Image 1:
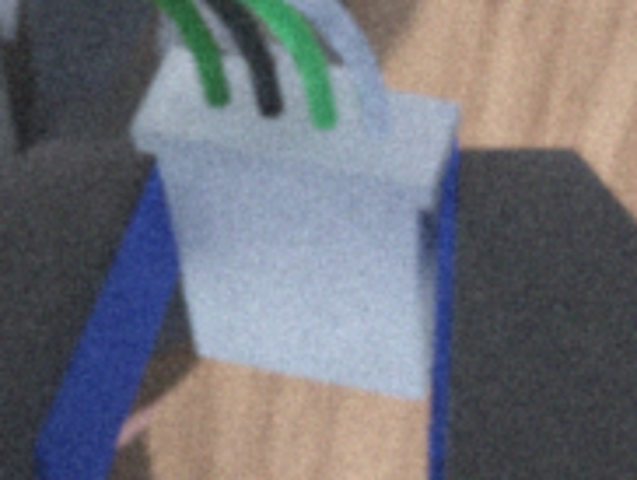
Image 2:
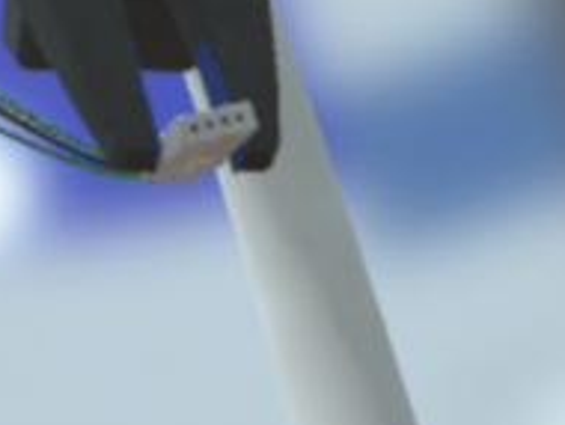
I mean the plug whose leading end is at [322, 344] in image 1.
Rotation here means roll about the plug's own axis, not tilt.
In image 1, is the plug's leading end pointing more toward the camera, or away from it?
Away
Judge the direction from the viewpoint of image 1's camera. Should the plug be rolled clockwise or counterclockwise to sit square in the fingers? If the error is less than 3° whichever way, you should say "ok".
Counterclockwise
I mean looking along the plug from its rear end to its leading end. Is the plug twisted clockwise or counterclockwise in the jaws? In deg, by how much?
Clockwise, 13°
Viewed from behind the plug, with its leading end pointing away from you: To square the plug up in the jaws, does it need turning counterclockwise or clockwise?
Counterclockwise
